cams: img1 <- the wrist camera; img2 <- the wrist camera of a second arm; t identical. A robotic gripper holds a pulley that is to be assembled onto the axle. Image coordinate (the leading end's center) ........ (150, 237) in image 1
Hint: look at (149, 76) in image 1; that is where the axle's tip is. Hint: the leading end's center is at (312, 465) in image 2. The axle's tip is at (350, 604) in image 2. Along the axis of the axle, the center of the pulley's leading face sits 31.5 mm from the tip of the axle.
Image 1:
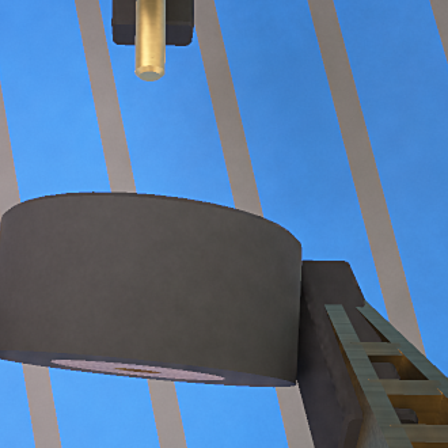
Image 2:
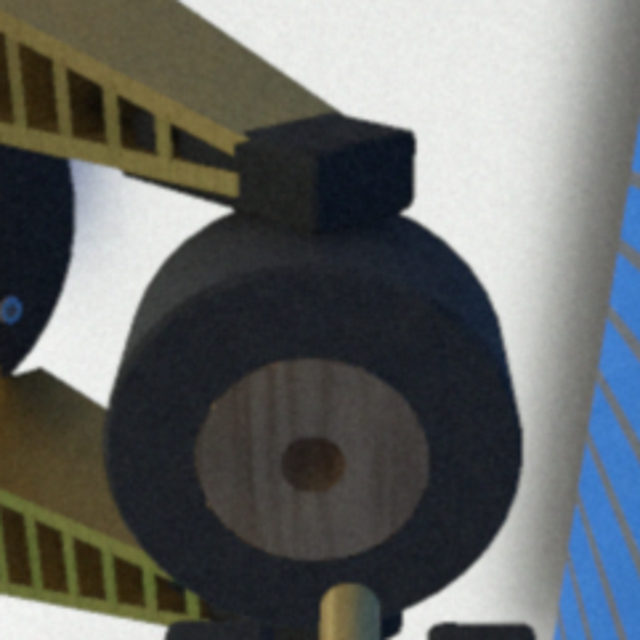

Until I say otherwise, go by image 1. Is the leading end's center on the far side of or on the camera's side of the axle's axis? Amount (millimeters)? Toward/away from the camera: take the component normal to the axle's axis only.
Camera's side, 4 mm

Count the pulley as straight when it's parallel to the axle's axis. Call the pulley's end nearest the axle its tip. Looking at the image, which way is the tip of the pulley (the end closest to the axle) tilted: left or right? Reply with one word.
right

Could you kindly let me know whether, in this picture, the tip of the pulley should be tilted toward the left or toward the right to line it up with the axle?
The tip should be tilted toward the left.
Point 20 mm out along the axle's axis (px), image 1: (148, 179)
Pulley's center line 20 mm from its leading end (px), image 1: (138, 358)
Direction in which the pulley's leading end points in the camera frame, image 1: [0.10, -0.96, 0.25]
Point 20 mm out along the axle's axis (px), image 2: (350, 507)
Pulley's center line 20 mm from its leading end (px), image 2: (316, 385)
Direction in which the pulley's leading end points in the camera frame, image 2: [-0.01, 0.57, -0.82]
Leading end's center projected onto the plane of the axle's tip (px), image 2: (304, 608)
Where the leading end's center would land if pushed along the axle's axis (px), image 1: (152, 64)

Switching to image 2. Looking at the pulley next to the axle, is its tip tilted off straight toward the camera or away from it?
Its tip is tilted off away from the camera.

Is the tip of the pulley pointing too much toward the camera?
No
